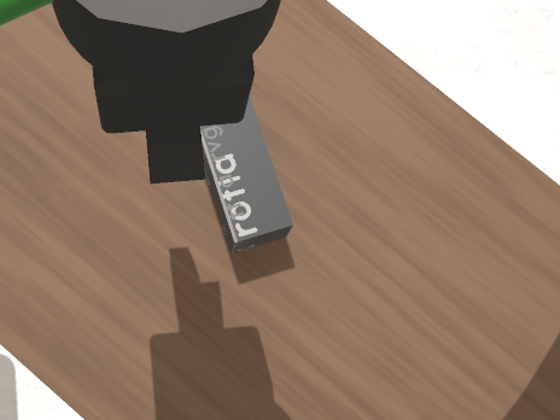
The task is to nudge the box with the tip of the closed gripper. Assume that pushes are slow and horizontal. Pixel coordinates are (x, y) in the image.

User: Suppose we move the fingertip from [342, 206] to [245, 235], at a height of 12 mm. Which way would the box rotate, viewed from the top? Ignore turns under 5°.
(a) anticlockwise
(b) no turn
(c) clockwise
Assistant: c
